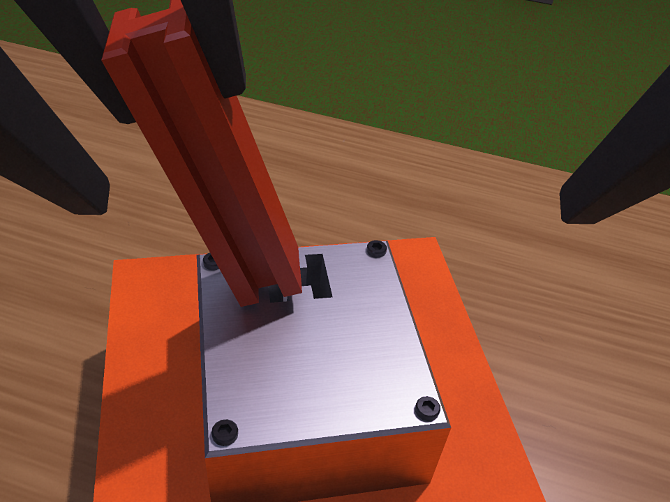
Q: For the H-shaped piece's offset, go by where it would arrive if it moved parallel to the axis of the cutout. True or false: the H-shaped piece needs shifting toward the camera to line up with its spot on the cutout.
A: False

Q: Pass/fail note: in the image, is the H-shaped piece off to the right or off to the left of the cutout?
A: Off to the left

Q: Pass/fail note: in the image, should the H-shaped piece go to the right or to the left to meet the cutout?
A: To the right

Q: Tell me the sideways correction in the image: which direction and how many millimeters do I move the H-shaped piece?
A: Right, 8 mm

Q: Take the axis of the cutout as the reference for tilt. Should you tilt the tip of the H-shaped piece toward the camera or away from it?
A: toward

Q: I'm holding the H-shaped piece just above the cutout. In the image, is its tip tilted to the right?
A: Yes

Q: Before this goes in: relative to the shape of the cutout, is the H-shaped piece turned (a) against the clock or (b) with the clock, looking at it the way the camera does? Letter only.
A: b
